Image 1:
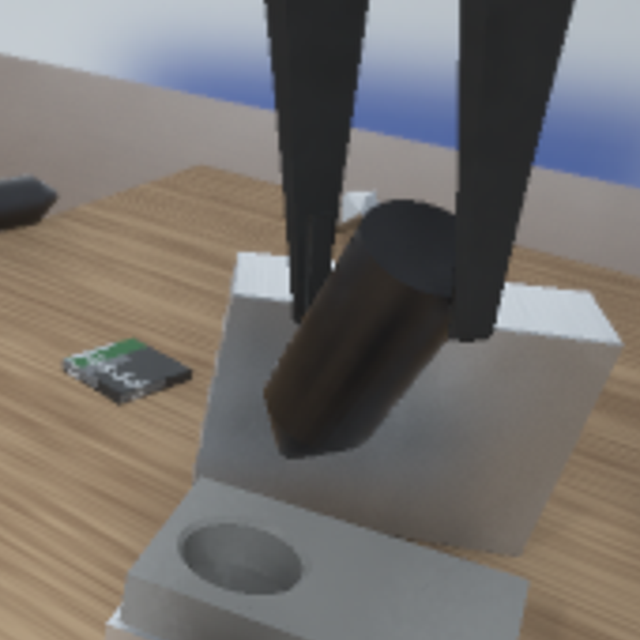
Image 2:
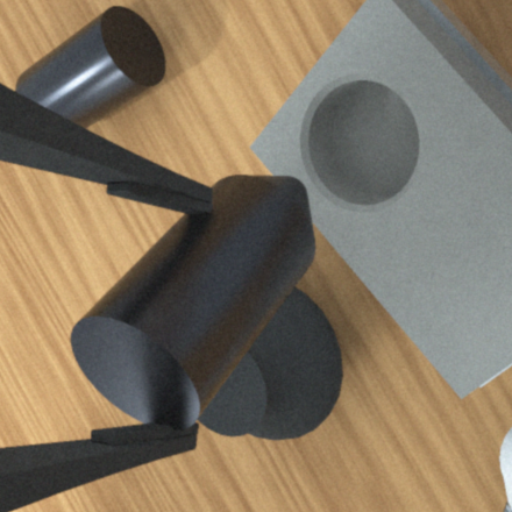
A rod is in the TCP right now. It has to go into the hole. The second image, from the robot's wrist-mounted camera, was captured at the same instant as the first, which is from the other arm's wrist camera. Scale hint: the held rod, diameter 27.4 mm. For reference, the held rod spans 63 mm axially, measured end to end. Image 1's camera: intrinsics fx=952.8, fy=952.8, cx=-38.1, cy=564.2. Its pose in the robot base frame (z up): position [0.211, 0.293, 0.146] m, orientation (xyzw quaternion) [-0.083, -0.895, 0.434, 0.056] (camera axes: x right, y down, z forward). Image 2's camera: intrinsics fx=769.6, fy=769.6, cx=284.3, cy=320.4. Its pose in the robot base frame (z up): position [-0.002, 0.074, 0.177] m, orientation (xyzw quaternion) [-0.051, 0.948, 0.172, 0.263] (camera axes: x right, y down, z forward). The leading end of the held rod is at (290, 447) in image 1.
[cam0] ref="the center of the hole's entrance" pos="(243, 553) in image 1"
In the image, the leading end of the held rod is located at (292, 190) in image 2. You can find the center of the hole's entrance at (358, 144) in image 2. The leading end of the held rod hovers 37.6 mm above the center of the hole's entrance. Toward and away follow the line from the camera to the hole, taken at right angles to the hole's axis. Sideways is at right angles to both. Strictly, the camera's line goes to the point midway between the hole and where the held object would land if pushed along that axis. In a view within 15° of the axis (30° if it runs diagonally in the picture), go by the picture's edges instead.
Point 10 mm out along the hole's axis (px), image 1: (250, 524)
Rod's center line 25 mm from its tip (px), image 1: (337, 380)
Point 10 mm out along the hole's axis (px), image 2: (341, 149)
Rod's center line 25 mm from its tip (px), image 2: (239, 252)
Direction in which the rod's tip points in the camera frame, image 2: [0.45, -0.63, 0.63]
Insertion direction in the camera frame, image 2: [0.52, -0.30, 0.80]
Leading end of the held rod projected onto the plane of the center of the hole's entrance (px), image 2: (363, 167)
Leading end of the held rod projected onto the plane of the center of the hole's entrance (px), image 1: (257, 565)

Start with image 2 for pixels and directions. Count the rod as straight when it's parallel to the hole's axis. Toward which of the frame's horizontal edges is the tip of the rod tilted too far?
Toward the top edge

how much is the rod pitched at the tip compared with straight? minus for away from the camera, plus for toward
+6°

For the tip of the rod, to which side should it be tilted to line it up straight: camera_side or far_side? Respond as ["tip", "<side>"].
["tip", "far_side"]

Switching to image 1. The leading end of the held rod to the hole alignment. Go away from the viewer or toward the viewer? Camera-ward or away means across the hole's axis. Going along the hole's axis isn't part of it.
Away

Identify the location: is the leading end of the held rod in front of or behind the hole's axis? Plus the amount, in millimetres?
In front, 4.1 mm

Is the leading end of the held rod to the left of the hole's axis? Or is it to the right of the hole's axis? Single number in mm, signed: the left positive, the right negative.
-4.6

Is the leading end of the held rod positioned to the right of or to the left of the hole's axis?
Right
